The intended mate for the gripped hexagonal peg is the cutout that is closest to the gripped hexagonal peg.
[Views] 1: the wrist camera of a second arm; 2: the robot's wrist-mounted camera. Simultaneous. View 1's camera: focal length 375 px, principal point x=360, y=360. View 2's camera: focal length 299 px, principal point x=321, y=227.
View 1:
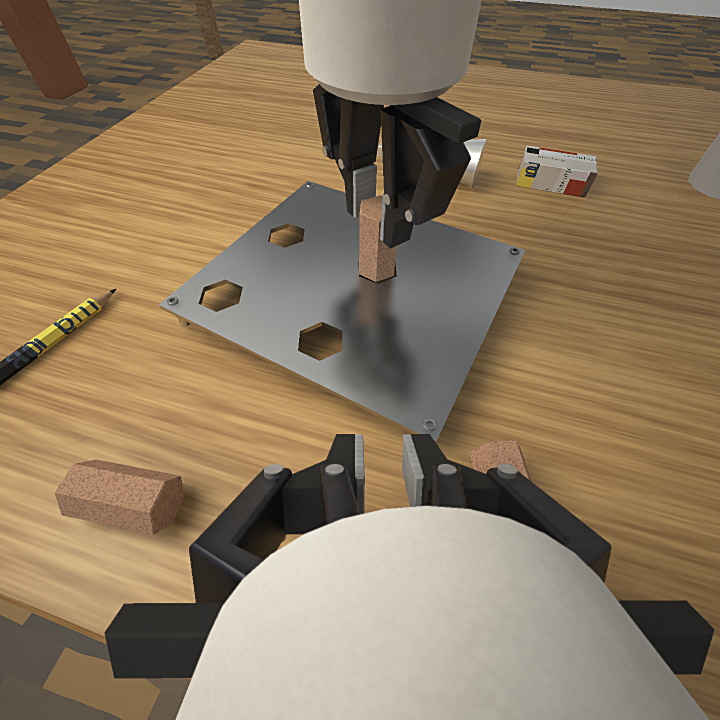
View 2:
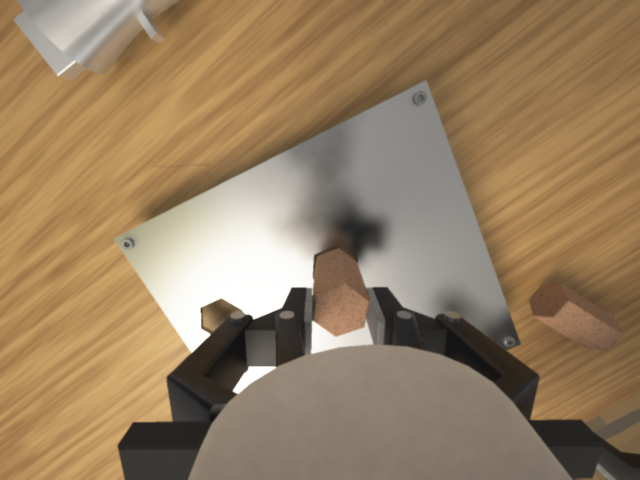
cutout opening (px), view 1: x=377, y=269
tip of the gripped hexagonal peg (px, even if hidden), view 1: x=376, y=269
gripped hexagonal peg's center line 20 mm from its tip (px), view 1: x=378, y=240
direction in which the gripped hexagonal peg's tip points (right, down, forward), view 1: [-0.01, 0.58, 0.81]
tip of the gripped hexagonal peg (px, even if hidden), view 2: x=335, y=269
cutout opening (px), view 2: x=335, y=268
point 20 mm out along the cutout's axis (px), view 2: x=337, y=285
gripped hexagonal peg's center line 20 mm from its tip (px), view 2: x=337, y=287
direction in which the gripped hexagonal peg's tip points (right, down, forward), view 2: [-0.01, -0.25, 0.97]
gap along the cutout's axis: 0.2 mm
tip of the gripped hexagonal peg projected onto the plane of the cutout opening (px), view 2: x=334, y=269
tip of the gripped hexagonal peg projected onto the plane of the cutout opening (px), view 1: x=376, y=269
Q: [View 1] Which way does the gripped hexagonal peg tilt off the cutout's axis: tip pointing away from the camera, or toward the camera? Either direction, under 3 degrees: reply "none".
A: none
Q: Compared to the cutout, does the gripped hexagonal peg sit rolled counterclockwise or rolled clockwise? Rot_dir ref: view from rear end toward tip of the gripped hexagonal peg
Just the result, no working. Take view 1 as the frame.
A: clockwise
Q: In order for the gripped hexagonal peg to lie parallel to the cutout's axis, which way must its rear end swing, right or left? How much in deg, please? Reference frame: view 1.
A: 0 degrees
